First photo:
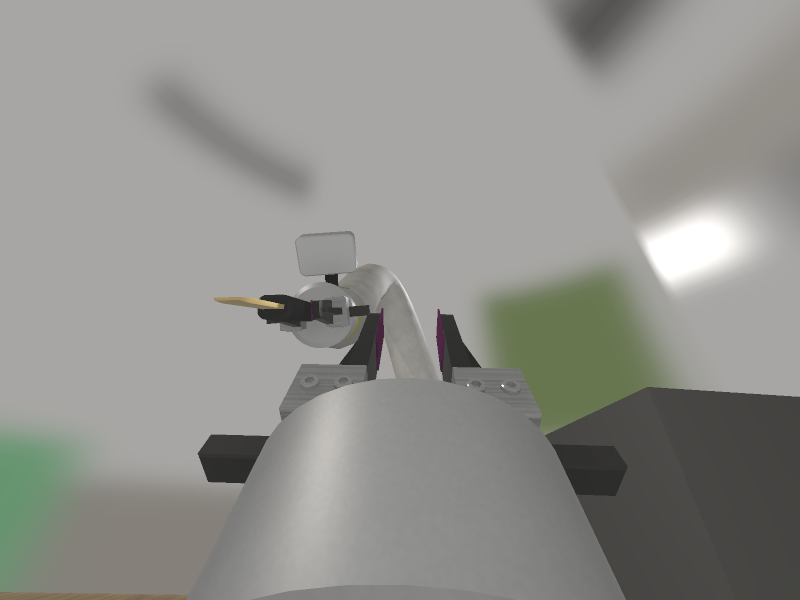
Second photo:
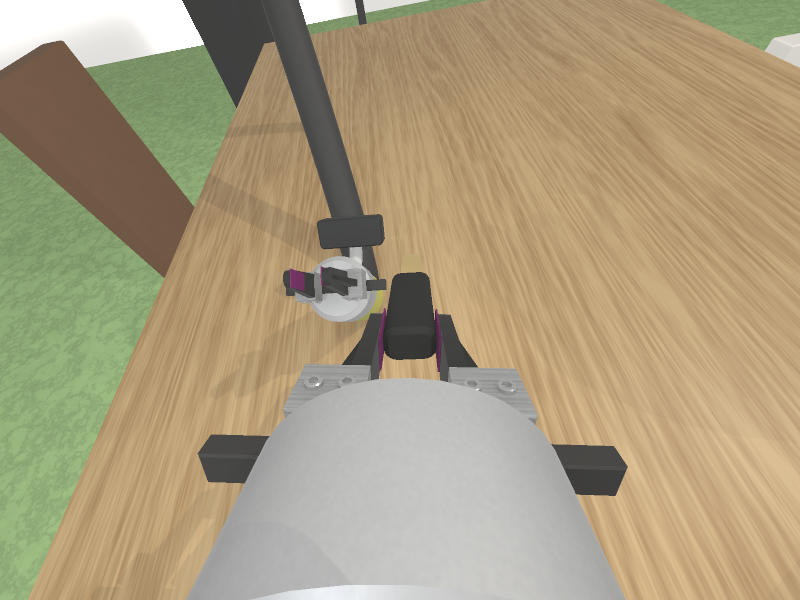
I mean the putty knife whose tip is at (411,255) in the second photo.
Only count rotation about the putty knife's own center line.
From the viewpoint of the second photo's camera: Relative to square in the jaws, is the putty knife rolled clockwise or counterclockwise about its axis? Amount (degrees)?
counterclockwise, 4°

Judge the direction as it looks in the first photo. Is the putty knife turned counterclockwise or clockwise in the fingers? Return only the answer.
clockwise

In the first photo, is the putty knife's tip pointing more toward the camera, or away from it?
toward

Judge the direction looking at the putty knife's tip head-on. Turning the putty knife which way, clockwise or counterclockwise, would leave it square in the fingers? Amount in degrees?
counterclockwise, 4°
